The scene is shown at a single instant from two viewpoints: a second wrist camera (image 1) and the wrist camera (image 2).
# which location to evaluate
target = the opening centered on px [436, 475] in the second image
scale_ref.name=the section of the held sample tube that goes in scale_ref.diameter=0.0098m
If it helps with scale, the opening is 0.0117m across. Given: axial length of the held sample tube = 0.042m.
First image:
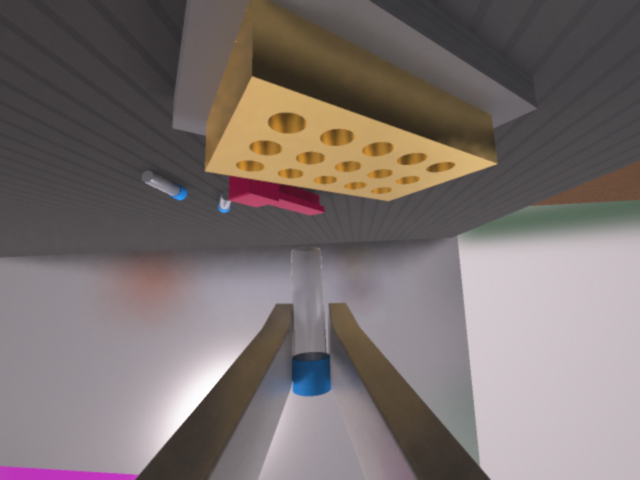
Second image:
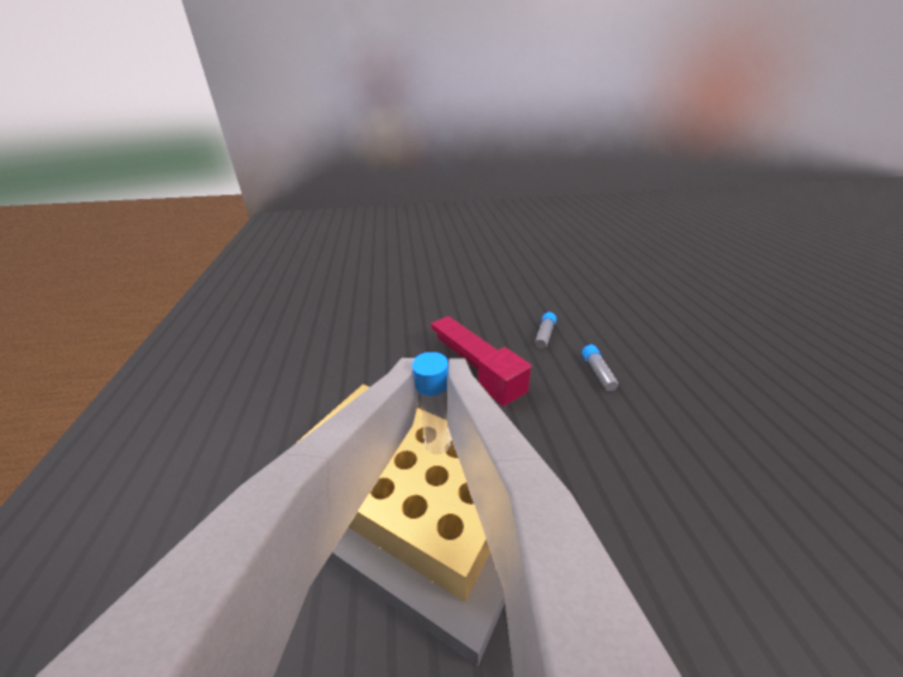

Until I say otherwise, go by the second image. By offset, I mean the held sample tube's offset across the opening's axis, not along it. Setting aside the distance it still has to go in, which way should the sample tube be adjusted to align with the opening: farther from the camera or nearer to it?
Farther
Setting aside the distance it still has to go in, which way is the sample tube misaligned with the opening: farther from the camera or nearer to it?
Nearer
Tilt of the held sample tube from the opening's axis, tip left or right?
Right
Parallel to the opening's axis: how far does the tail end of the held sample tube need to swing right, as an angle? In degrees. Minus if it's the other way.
2
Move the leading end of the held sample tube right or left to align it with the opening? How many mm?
Left, 1.2 mm
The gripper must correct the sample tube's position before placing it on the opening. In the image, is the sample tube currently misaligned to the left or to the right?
To the right
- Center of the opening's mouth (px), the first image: (310, 158)
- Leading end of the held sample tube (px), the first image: (305, 249)
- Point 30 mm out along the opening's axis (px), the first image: (312, 234)
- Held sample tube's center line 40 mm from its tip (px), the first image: (311, 380)
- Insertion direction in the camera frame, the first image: [-0.03, -0.99, 0.14]
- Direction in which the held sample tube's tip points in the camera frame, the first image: [-0.05, -0.98, 0.17]
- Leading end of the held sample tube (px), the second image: (437, 445)
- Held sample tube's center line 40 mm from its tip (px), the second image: (430, 368)
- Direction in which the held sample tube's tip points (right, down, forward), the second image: [0.04, 0.81, 0.59]
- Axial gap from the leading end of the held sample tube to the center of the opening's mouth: 36.8 mm
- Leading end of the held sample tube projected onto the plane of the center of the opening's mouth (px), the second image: (440, 499)
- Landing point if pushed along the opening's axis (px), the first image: (303, 143)
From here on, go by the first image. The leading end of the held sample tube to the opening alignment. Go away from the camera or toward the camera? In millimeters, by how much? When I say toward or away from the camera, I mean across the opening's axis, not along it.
Away, 12.5 mm
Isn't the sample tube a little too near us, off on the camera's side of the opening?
Yes
